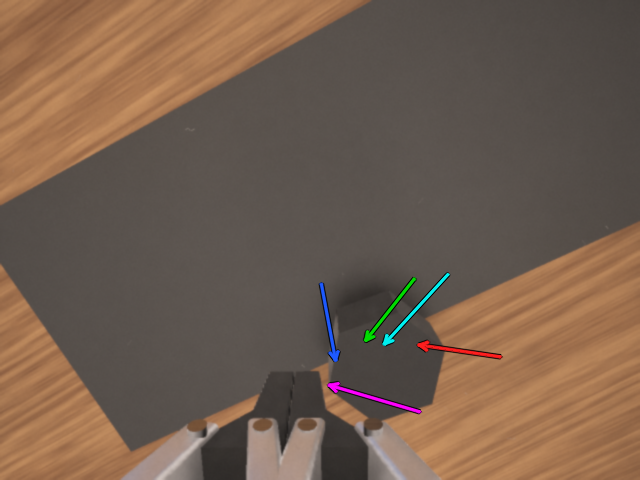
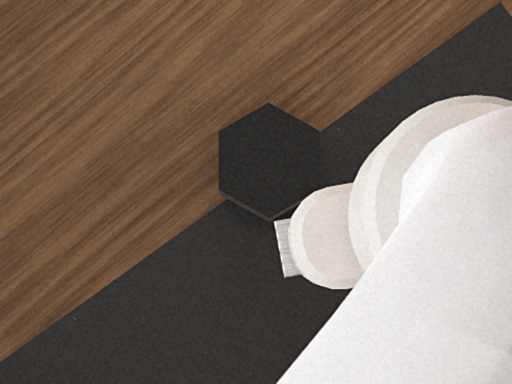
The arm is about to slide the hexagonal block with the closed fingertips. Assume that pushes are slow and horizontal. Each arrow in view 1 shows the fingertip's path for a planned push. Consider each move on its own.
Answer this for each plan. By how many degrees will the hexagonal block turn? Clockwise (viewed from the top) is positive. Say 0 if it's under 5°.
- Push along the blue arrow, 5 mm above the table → -37
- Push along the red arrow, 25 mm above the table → -13
